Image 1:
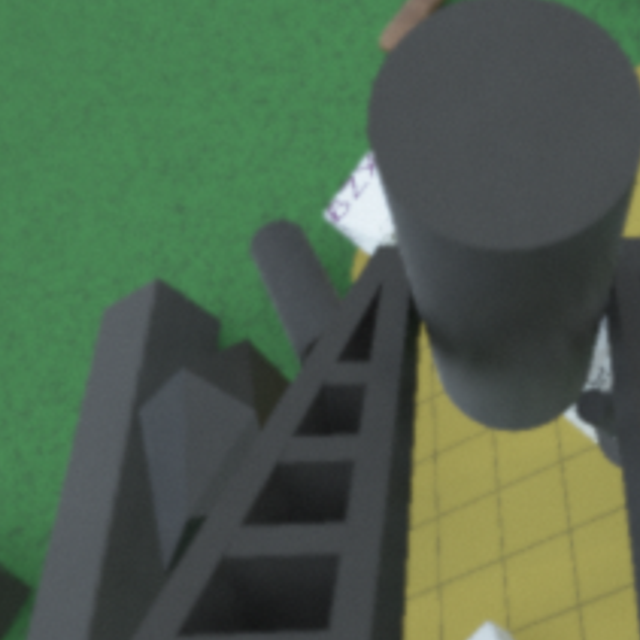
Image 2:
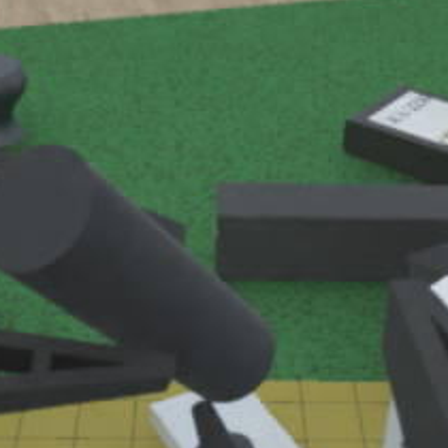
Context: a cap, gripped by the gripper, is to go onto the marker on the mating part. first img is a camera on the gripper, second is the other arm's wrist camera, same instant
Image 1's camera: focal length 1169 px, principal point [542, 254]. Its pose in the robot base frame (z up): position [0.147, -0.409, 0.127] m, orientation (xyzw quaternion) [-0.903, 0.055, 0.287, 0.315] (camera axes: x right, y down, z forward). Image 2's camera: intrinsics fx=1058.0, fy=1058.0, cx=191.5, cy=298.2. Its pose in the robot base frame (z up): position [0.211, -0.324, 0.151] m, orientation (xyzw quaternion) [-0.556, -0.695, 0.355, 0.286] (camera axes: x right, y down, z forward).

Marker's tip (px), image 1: [590, 406]
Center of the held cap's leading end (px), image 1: [514, 354]
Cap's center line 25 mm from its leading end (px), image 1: [512, 279]
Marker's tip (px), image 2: [201, 407]
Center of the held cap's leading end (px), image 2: [228, 354]
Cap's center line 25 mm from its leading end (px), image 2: [155, 299]
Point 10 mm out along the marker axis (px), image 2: [181, 357]
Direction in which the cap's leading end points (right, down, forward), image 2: [0.42, 0.34, 0.84]
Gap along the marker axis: 6 mm
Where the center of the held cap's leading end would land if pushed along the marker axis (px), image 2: [239, 384]
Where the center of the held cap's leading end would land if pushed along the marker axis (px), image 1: [546, 365]
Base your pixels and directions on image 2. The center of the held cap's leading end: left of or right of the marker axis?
Right
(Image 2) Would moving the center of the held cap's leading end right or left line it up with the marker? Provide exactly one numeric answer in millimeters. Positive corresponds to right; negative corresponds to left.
-7
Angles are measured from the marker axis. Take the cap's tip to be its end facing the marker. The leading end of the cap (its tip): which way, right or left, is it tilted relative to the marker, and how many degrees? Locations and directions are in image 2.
Right, 16°
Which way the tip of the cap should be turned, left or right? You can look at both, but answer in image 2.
It should be turned to the left.
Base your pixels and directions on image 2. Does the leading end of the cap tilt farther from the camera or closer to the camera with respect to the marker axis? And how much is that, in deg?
30 deg farther
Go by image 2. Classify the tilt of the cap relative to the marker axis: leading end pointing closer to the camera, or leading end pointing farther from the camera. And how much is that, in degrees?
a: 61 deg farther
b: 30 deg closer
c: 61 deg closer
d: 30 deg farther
d
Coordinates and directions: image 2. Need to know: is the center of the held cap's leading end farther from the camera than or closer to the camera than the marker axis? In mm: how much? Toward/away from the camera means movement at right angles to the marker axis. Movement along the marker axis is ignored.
2 mm farther
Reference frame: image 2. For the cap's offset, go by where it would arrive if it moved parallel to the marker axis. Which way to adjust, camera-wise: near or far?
Near.
